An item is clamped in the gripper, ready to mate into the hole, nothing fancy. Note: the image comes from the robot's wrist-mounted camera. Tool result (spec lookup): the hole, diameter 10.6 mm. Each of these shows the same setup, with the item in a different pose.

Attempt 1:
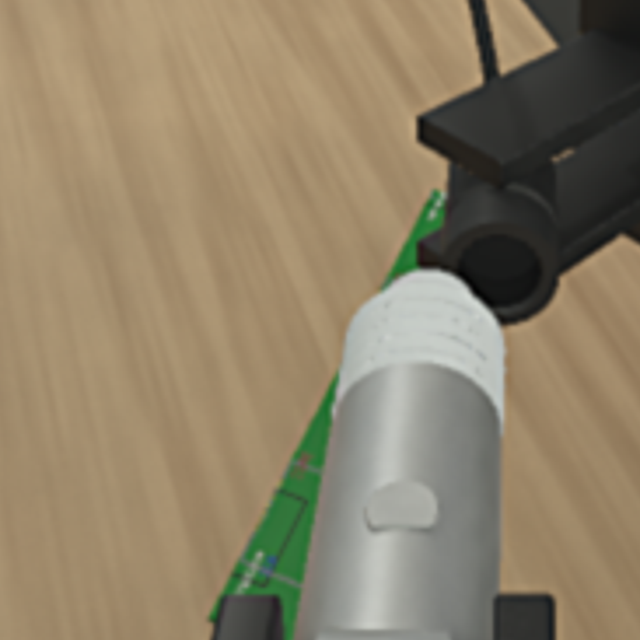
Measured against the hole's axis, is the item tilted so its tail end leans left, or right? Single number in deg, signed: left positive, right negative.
0
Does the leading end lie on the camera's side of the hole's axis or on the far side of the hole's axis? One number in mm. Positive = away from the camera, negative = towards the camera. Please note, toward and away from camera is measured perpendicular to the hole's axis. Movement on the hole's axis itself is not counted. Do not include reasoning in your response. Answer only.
-12.2
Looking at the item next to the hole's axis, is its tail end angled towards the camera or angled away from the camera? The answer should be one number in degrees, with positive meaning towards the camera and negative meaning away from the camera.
0
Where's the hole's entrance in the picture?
(499,274)
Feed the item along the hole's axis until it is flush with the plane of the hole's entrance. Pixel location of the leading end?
(441,185)

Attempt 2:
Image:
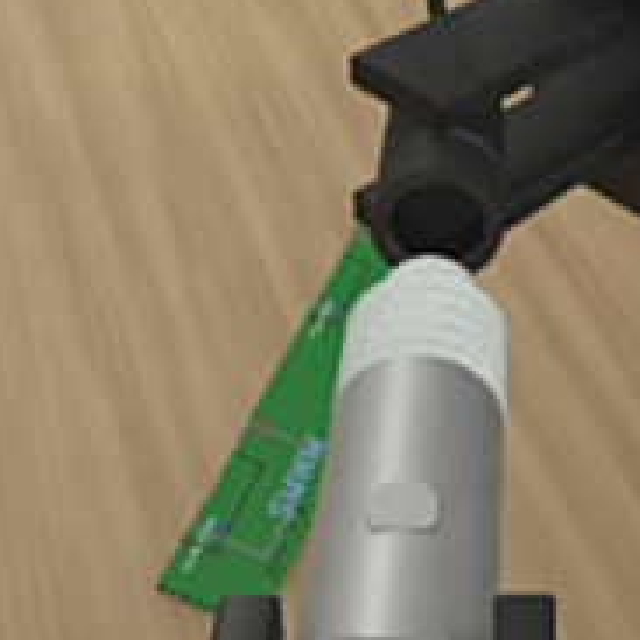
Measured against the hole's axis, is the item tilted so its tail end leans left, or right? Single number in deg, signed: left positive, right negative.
0
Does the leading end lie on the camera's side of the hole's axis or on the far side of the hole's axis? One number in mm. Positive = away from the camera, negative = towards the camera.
0.1
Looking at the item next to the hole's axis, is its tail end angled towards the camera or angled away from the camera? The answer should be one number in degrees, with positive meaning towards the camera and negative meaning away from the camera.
-1
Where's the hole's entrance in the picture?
(436,227)
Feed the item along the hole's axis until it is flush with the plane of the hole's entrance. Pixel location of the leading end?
(436,228)

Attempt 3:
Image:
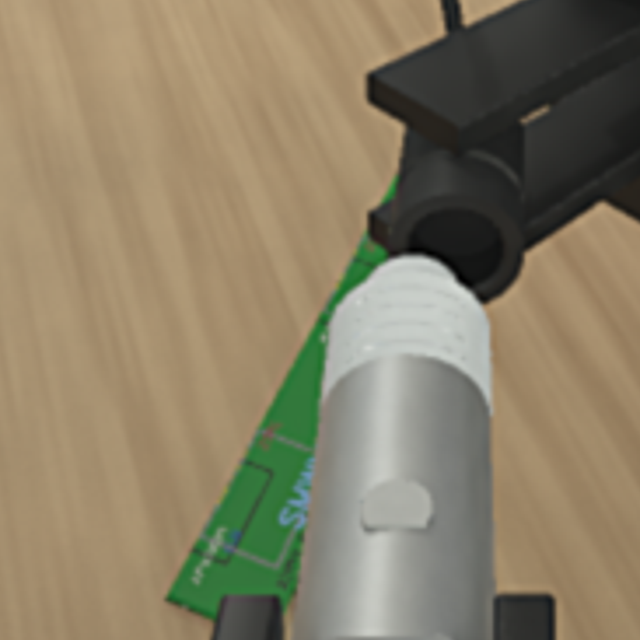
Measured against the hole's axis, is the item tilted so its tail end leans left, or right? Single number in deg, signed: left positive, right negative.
-3
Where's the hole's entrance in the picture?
(455,252)
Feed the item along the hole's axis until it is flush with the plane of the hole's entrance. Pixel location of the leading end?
(416,251)

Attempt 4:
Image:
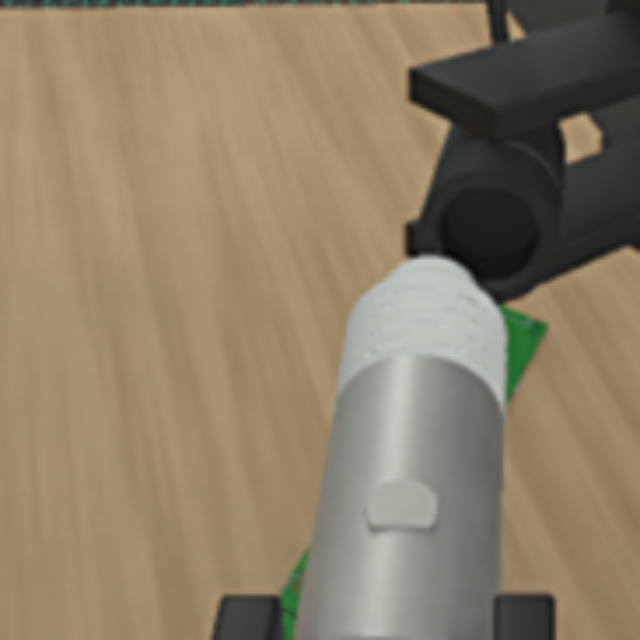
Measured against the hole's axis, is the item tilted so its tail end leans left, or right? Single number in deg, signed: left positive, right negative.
-7
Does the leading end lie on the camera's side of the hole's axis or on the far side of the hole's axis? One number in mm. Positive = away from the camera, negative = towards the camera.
6.0
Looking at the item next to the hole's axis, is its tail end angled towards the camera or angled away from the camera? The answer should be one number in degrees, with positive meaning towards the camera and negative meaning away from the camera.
-9
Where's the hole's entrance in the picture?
(487,238)
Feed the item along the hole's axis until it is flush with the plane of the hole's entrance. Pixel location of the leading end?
(435,278)

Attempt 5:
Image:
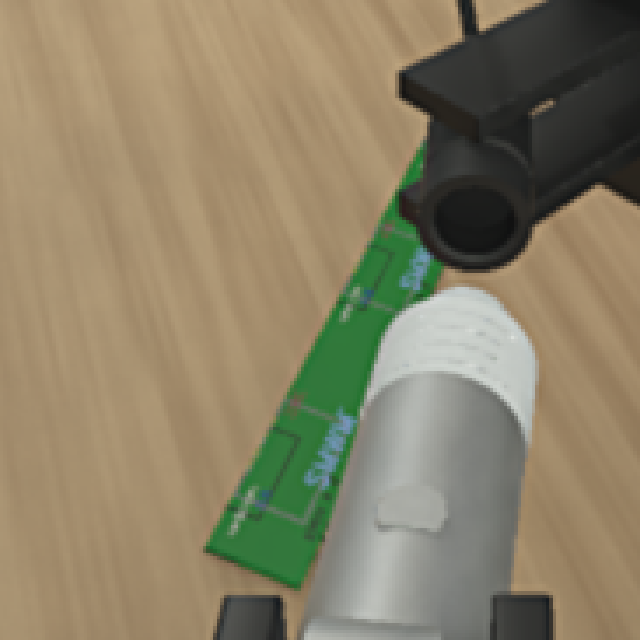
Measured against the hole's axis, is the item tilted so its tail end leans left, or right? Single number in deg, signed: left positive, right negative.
5
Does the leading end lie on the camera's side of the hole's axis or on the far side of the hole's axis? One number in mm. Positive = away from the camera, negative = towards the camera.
-9.4
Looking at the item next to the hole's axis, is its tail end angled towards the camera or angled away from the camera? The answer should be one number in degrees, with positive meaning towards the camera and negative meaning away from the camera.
5
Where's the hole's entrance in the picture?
(474,224)
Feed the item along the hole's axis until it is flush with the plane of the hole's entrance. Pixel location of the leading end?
(474,161)

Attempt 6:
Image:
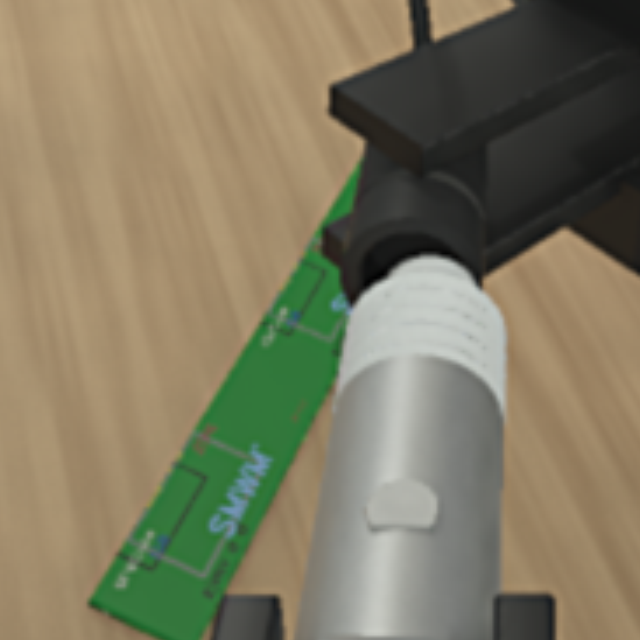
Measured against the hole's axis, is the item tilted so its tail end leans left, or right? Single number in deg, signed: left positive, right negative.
0
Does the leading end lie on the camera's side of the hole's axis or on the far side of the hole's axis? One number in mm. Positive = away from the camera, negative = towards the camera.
0.5
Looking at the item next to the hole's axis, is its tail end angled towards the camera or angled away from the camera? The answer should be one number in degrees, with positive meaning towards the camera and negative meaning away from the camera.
0
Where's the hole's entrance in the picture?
(411,278)
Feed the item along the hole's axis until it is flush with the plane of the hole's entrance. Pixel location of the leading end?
(431,284)

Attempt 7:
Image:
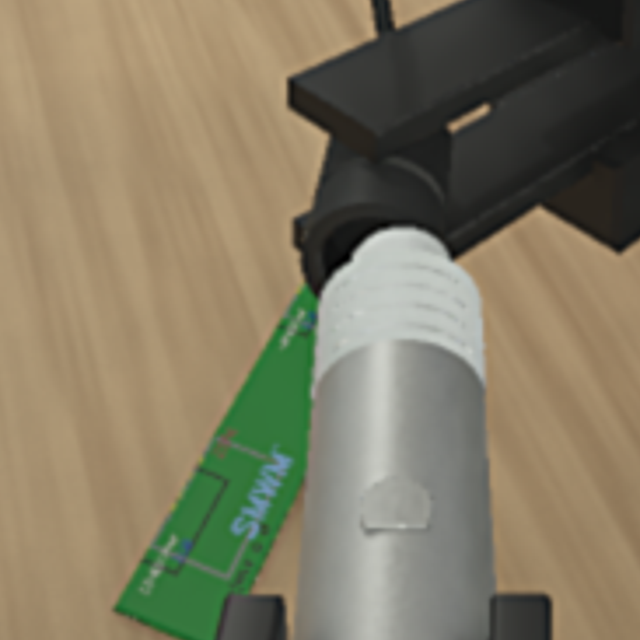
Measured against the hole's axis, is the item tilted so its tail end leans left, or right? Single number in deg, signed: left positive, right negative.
-5
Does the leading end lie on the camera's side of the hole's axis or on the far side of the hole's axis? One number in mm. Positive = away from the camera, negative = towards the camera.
-3.3
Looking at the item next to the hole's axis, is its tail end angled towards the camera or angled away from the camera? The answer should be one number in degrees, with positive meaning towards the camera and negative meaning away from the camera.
-5
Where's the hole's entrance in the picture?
(370,263)
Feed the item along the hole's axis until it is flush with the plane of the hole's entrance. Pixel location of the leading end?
(404,241)
